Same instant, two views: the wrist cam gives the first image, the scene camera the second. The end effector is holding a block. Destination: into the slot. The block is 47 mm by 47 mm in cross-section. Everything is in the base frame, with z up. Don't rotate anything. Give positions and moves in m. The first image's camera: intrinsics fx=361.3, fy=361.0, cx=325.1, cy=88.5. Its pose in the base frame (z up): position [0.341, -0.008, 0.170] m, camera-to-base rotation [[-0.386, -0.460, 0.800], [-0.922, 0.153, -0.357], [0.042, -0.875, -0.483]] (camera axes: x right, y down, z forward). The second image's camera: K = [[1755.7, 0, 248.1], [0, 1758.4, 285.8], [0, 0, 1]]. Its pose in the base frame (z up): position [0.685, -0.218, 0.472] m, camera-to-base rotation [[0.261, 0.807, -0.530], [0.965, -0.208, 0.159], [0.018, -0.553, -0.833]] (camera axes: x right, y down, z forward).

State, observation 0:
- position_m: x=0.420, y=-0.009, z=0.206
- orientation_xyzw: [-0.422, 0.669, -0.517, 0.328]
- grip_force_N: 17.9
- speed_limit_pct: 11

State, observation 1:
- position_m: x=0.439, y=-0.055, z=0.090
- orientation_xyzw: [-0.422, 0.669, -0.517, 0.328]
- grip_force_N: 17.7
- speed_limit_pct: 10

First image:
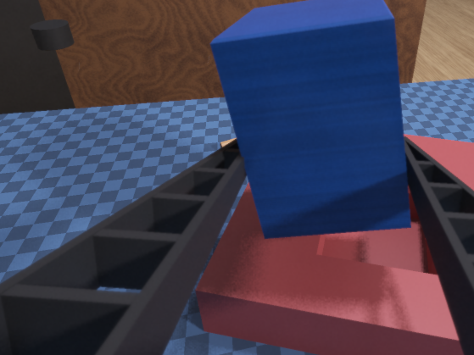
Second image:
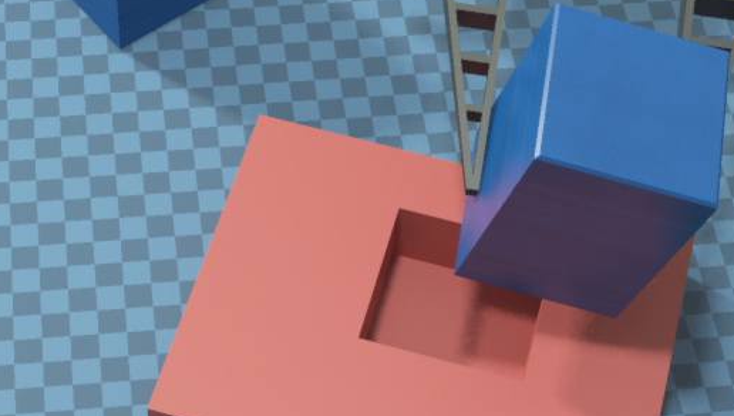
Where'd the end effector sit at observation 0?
x=0.420, y=-0.009, z=0.206
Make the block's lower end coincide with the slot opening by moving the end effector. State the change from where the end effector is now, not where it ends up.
x=0.001, y=-0.022, z=-0.024
